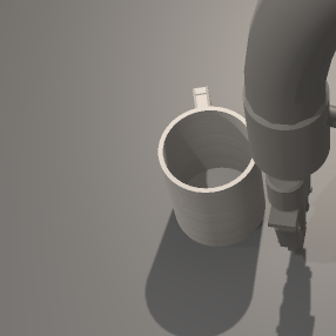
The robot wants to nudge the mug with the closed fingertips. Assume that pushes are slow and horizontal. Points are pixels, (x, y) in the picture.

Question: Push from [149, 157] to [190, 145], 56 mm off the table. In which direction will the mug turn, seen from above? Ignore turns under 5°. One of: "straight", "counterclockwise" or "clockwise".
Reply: clockwise

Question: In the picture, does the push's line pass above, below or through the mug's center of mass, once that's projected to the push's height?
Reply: Above it

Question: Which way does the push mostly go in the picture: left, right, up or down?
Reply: right
